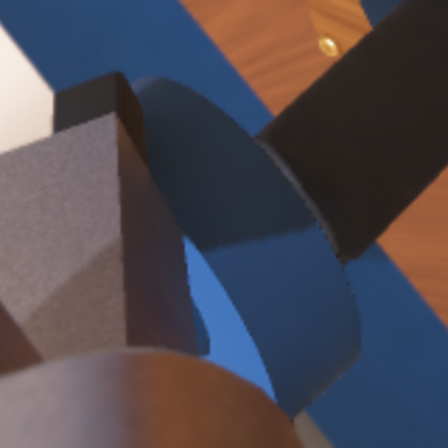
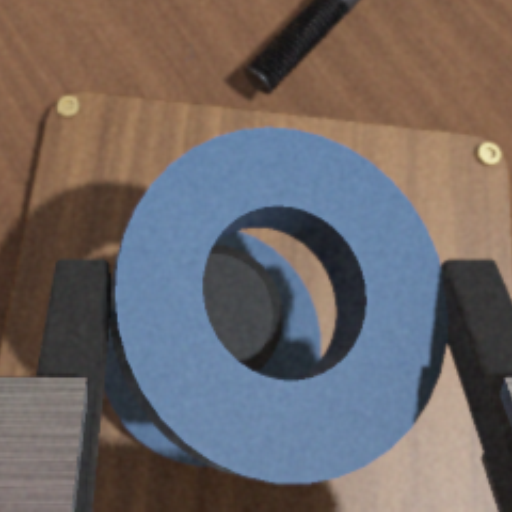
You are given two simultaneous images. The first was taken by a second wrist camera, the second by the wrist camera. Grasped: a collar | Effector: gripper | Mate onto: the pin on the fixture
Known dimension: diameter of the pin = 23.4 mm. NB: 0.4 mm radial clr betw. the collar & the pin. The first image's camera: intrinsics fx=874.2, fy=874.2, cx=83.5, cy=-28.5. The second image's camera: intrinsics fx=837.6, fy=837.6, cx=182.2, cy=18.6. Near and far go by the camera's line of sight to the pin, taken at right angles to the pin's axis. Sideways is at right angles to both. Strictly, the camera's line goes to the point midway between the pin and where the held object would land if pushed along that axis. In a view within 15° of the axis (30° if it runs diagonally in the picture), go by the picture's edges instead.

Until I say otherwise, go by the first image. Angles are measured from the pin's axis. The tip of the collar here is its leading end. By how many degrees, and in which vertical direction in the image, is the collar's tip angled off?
5° down
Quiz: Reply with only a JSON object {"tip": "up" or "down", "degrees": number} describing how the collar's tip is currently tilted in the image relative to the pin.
{"tip": "down", "degrees": 5}
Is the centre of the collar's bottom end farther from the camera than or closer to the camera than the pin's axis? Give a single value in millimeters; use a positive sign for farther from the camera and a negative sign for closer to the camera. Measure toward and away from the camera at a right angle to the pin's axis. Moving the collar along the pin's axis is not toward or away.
-5
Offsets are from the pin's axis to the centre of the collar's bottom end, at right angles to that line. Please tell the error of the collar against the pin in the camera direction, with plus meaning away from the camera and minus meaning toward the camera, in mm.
-5 mm
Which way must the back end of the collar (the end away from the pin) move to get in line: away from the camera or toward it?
Away from the camera
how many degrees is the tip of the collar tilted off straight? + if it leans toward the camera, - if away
-6°
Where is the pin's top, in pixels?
(291, 208)
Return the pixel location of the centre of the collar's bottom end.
(231, 220)
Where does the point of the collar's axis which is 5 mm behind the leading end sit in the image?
(206, 239)
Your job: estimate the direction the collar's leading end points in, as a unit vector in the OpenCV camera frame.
[0.81, -0.46, 0.37]
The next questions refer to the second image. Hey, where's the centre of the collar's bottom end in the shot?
(262, 304)
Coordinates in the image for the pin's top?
(215, 311)
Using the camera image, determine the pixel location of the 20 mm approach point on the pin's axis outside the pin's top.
(220, 293)
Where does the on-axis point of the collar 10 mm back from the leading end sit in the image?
(277, 294)
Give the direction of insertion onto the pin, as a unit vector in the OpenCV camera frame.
[0.00, 0.45, 0.89]
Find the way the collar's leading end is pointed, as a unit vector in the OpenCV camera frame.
[-0.14, 0.44, 0.89]
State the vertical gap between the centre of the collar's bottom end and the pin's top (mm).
10 mm
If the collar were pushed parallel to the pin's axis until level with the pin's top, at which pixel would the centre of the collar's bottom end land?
(257, 312)
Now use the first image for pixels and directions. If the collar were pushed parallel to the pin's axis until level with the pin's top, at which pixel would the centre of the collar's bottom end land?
(277, 177)
